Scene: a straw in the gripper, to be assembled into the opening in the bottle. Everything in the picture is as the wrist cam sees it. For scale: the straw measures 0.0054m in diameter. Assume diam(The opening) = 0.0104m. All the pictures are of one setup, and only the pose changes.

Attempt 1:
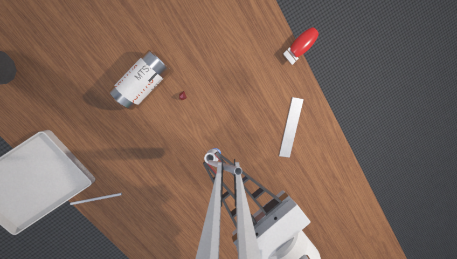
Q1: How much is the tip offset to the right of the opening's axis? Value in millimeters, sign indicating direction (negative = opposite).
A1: 3.2

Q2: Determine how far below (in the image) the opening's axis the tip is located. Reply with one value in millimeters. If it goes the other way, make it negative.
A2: 2.5
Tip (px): (210, 162)

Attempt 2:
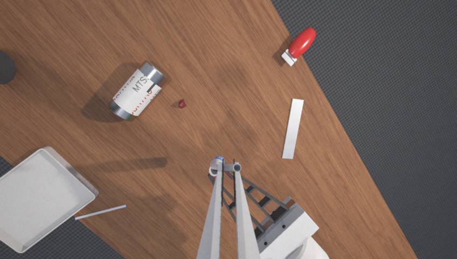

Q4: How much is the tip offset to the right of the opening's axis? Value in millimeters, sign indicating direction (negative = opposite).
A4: 0.4

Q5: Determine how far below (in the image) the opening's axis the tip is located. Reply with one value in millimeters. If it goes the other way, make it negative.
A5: -8.0
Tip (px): (213, 167)

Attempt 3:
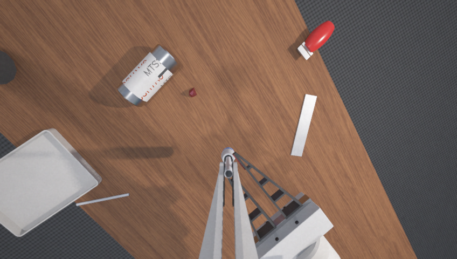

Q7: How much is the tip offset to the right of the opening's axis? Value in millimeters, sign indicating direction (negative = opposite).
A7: 0.1

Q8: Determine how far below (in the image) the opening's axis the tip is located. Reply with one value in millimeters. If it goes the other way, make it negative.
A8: -1.5
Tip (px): (228, 158)

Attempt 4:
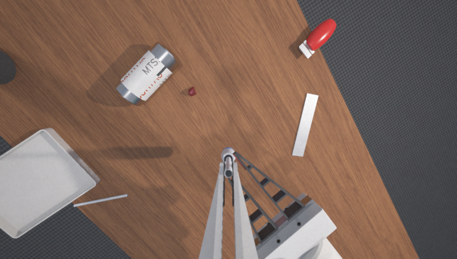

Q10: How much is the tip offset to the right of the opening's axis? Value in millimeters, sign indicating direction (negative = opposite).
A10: 0.0

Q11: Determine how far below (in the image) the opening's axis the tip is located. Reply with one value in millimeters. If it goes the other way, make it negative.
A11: 0.0
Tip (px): (228, 159)

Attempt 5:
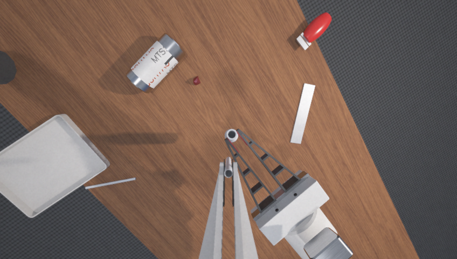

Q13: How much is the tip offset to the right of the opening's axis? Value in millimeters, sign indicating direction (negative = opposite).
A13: -4.6

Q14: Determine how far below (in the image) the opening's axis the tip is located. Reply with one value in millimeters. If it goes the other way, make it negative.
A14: 30.2
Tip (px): (228, 159)

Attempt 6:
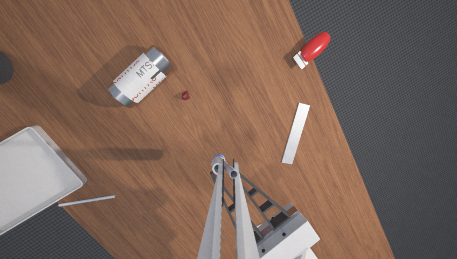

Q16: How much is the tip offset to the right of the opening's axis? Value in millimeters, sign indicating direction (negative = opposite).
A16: 0.5

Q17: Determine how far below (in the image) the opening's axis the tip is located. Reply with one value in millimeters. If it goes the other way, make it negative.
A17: -13.6
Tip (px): (218, 158)

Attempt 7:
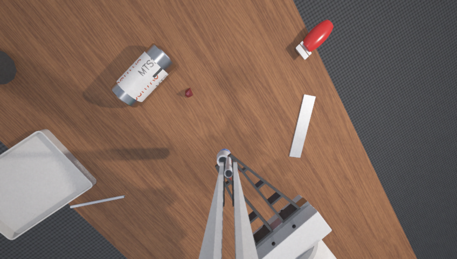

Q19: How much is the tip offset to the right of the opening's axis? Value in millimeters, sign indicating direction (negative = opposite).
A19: 6.7

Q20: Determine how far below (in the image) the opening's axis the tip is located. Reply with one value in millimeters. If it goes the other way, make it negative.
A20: -2.6
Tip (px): (228, 159)

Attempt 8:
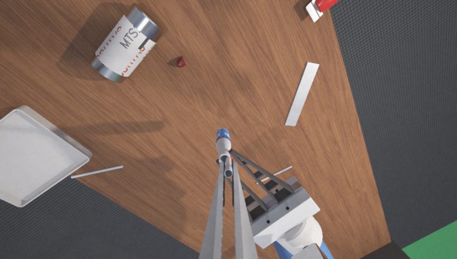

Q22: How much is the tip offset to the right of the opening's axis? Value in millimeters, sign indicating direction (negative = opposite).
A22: 4.5

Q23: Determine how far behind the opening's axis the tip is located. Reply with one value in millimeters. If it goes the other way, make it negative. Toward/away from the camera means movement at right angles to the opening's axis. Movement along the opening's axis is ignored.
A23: -0.1
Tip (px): (228, 159)
